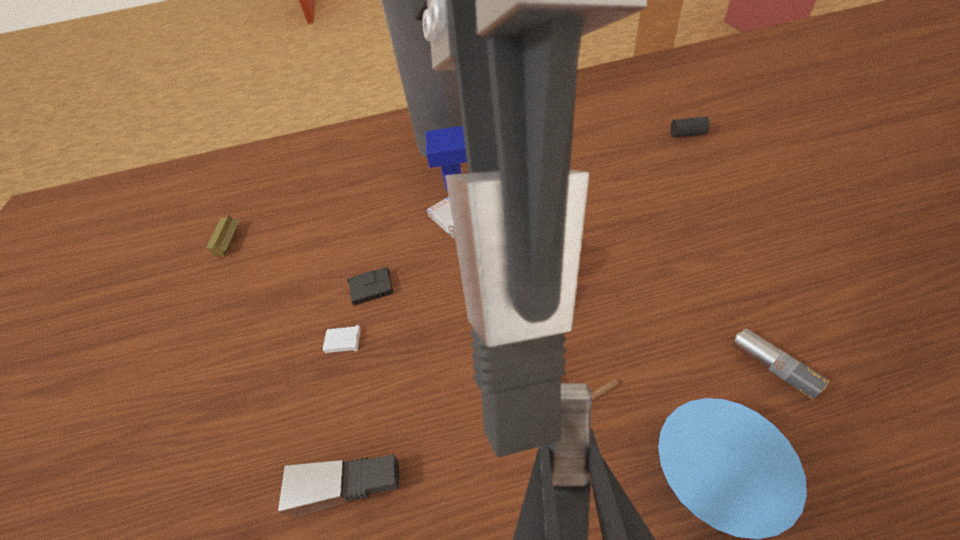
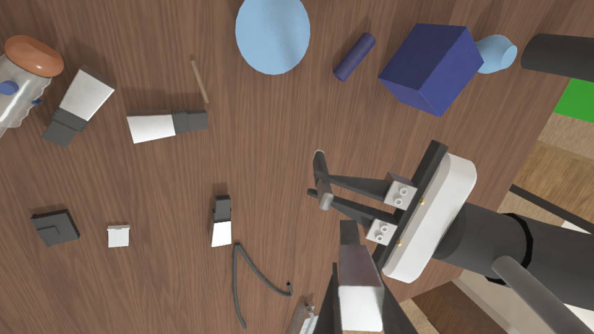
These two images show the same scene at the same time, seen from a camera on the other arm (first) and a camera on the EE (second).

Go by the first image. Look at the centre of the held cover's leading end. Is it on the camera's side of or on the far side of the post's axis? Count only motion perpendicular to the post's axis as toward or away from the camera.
Camera's side
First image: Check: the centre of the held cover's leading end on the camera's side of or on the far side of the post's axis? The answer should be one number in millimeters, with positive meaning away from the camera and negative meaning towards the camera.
-20.8
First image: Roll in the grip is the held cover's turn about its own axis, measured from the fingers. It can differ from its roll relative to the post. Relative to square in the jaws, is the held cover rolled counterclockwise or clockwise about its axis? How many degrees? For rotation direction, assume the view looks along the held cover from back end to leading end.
0°
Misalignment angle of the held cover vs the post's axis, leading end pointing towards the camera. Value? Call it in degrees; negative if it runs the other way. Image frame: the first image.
4
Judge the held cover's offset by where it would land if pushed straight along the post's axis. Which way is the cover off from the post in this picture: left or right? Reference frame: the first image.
left
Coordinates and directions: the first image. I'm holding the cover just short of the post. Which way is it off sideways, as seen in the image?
Left.
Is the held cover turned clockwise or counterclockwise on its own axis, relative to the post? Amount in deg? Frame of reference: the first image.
Counterclockwise, 21°
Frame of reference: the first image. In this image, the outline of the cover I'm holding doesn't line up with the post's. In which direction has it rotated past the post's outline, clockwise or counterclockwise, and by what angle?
Counterclockwise, 21°.
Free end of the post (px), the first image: (569, 386)
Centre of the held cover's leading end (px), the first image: (521, 436)
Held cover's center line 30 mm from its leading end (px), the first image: (518, 321)
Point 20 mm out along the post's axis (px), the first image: (571, 324)
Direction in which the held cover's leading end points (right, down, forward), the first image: [0.05, 0.95, 0.30]
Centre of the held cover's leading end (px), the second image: (347, 230)
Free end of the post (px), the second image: (326, 203)
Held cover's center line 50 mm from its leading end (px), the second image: (357, 288)
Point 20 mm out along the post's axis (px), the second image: (329, 219)
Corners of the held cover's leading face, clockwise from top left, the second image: (339, 219), (356, 219), (356, 241), (339, 241)
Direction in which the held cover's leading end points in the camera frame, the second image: [0.09, -0.32, 0.94]
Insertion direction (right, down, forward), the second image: [0.02, -0.34, 0.94]
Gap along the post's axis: 0.7 mm
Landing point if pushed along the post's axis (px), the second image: (347, 230)
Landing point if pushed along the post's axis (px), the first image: (521, 438)
